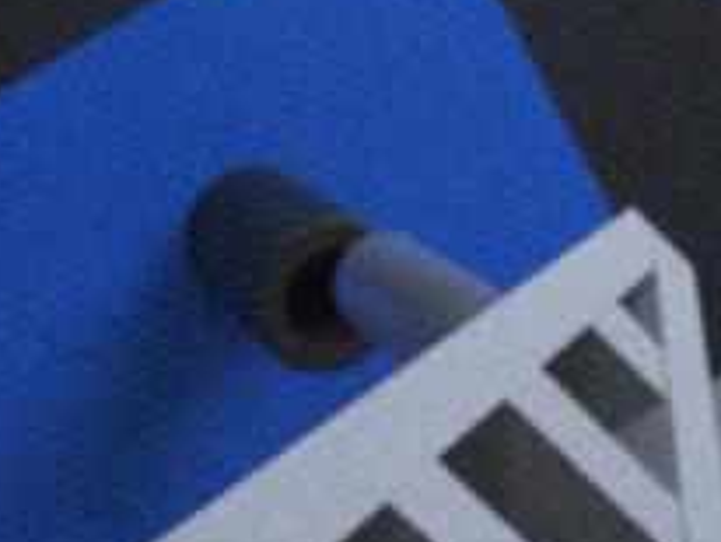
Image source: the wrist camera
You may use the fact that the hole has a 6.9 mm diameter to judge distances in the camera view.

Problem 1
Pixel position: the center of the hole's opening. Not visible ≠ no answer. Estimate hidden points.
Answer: x=330, y=296
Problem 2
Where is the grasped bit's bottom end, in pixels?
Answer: x=379, y=279
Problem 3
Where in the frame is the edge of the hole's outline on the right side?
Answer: x=376, y=291
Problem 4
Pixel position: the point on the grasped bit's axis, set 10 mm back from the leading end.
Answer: x=430, y=316
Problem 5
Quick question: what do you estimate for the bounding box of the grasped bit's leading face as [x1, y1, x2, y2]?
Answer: [341, 239, 417, 319]
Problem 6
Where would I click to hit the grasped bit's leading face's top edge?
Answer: x=380, y=240
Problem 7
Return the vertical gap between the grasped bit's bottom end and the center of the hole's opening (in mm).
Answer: 11.2 mm
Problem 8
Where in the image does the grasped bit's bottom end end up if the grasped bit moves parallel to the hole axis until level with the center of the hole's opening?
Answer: x=331, y=245
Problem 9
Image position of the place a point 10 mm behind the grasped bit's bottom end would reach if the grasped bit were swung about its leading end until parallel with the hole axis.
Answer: x=430, y=316
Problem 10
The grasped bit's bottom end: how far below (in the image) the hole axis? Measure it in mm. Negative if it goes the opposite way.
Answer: -3.6
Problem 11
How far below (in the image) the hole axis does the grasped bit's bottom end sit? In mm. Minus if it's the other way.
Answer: -3.6
